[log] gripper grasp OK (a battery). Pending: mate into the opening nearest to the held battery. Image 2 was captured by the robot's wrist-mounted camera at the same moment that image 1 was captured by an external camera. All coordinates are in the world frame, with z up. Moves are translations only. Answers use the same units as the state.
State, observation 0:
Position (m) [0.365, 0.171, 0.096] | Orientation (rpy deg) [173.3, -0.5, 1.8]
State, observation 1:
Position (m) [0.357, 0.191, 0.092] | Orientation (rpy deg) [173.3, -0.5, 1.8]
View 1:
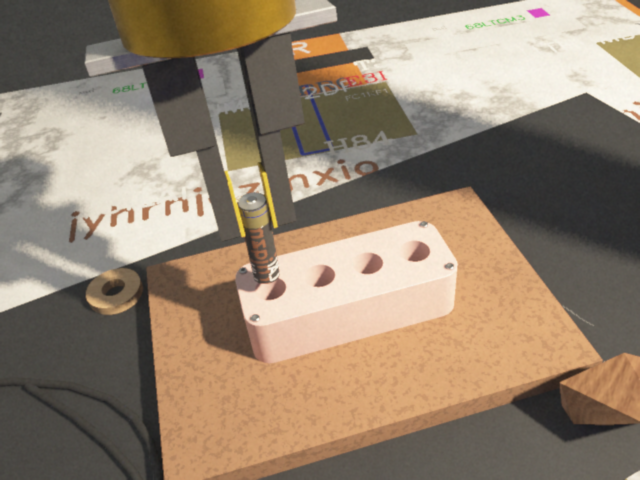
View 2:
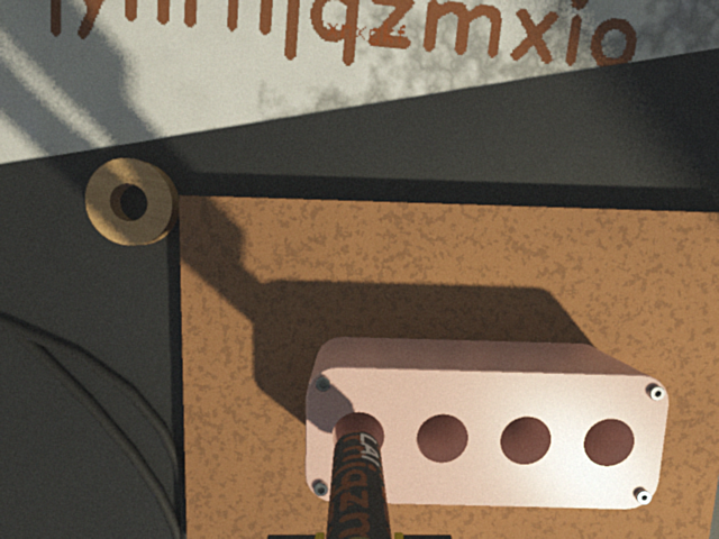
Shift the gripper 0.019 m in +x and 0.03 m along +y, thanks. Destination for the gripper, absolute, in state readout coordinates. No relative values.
[0.376, 0.221, 0.092]
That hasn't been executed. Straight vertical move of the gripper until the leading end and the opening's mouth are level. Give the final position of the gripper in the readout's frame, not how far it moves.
[0.357, 0.191, 0.082]
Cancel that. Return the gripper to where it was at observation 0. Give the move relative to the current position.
[0.008, -0.020, 0.004]
